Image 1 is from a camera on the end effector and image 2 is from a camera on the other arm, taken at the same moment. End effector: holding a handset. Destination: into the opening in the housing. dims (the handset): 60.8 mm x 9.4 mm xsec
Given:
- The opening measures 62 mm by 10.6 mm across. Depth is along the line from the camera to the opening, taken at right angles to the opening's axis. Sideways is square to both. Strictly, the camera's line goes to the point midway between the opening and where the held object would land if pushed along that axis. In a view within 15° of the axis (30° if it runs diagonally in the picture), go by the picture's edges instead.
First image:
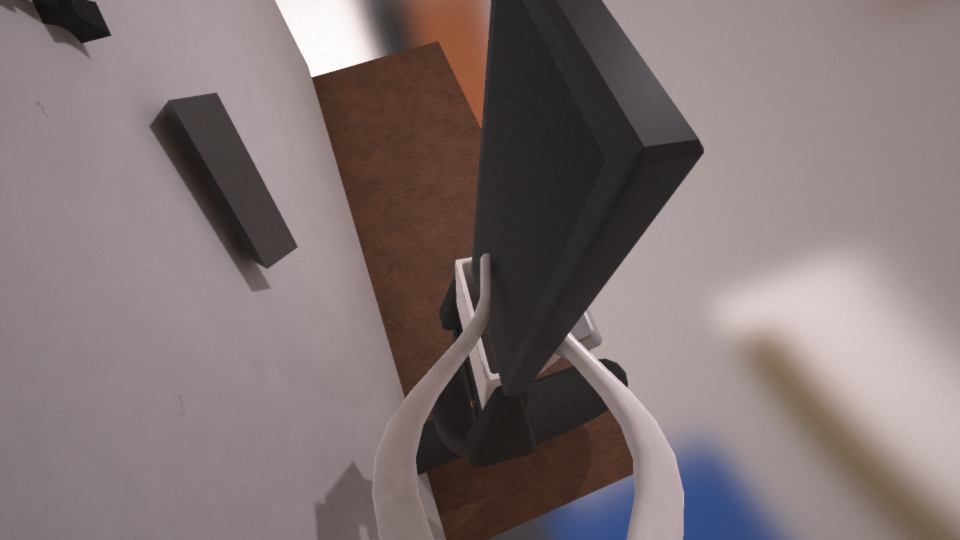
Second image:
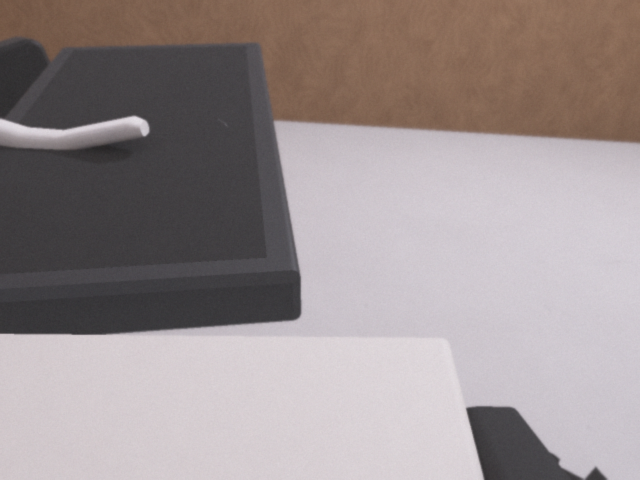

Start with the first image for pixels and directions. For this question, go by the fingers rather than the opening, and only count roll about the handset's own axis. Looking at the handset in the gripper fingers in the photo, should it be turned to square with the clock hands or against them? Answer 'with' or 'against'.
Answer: with
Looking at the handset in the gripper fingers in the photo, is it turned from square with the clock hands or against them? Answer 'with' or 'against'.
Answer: against
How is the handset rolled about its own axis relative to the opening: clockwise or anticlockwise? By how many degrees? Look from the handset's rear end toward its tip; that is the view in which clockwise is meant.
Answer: 0 degrees
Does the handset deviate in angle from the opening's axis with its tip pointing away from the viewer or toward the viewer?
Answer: away
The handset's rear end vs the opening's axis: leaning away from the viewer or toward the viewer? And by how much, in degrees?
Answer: 7 degrees toward
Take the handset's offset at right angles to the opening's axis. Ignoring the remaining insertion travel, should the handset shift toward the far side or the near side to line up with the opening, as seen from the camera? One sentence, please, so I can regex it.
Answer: It should shift toward the far side.
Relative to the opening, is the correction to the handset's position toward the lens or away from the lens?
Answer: Away from the lens
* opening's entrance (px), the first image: [485, 311]
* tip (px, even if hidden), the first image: [496, 324]
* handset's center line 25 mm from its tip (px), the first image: [502, 300]
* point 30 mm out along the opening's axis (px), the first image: [488, 275]
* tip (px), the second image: [88, 316]
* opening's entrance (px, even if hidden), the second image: [172, 383]
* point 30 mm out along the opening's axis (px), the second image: [209, 253]
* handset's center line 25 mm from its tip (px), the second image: [114, 226]
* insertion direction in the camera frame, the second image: [-0.01, 0.53, -0.85]
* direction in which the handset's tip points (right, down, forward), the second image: [0.12, 0.53, -0.84]
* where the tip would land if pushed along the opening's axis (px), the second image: [57, 377]
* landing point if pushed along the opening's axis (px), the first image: [494, 337]
